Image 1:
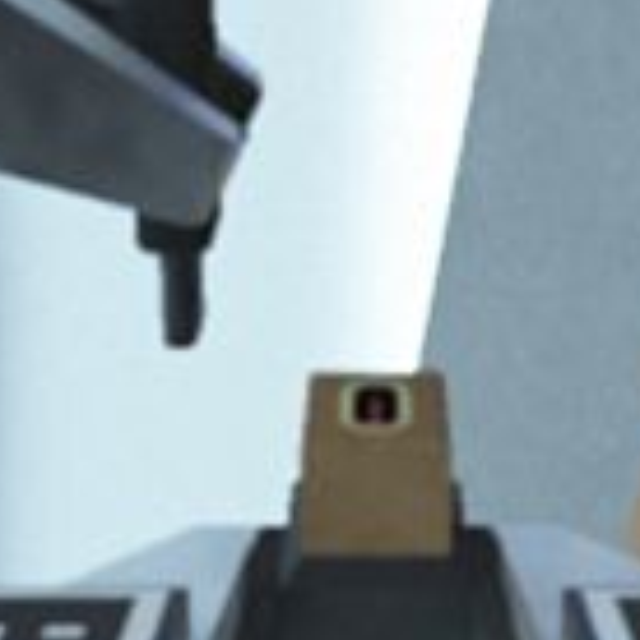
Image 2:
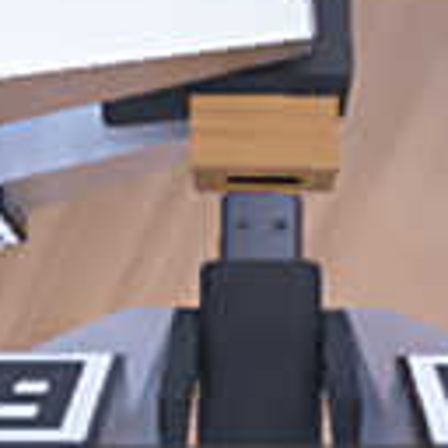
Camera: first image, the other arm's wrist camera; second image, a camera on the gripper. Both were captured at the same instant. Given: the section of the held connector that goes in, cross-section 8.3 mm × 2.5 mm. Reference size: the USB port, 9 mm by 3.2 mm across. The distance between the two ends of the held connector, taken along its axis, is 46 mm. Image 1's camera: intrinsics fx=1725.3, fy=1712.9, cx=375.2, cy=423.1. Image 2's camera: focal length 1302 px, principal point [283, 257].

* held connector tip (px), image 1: [184, 332]

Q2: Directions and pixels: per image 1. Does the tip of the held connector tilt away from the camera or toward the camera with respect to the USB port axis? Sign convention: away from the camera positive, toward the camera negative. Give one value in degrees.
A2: 0

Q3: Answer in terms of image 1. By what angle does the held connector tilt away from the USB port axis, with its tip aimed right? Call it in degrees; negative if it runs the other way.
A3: 0
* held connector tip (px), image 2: [261, 195]
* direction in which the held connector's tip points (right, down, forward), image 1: [0.00, 0.94, 0.35]
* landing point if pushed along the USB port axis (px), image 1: [187, 406]

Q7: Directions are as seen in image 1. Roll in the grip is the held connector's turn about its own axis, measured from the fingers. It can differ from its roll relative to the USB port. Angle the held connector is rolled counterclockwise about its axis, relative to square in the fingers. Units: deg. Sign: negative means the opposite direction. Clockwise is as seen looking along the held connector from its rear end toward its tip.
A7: 1
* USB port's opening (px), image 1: [375, 405]
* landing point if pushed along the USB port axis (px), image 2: [262, 143]
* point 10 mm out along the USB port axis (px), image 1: [375, 269]
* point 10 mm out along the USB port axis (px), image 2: [263, 268]

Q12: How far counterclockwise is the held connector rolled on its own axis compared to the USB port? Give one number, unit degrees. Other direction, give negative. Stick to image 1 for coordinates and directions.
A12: 1
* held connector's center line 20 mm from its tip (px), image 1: [172, 42]
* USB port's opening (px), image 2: [264, 180]
